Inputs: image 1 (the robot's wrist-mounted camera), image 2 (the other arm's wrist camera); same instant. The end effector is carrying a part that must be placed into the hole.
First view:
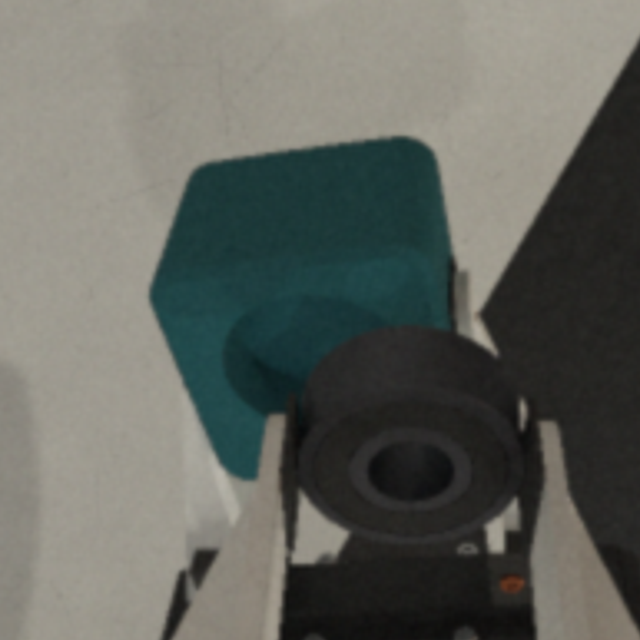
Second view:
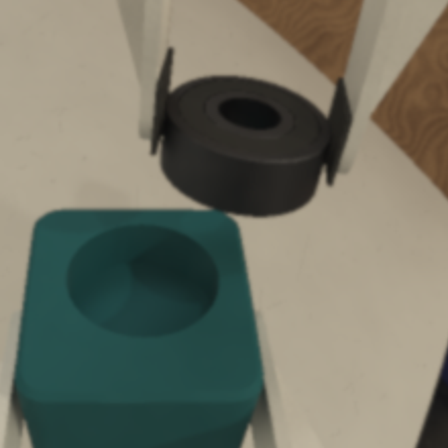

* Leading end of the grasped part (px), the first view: (410, 410)
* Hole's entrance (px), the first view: (315, 367)
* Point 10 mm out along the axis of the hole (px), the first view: (308, 410)
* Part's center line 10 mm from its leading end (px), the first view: (410, 461)
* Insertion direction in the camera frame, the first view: [0.05, -0.76, 0.65]
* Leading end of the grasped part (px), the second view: (239, 166)
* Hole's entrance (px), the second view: (142, 276)
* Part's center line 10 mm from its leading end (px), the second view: (248, 122)
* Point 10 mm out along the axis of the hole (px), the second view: (144, 241)
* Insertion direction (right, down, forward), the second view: [0.00, 0.59, 0.80]
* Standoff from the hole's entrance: 21.1 mm
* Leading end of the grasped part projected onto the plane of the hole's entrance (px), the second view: (226, 244)
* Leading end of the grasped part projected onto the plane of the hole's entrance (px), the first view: (415, 312)

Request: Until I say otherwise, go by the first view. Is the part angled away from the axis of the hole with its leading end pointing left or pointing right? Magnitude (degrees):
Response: Left, 2 degrees

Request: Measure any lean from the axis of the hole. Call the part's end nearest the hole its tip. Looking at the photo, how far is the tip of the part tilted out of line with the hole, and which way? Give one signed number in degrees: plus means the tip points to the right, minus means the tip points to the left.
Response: -2°

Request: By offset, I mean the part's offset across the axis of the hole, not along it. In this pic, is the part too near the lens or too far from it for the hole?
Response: Too near

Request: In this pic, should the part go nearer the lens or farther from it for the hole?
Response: Farther

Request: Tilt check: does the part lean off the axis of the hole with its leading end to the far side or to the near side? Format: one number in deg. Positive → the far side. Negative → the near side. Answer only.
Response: +3

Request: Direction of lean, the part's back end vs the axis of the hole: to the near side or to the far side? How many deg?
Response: Near side, 3 degrees

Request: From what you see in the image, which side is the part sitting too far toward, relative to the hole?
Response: The right

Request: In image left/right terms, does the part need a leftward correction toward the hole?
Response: Yes

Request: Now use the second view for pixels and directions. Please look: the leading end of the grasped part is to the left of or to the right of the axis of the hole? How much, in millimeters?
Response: Right, 16.7 mm

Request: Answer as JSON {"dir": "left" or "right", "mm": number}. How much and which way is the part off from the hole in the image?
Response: {"dir": "right", "mm": 16.7}
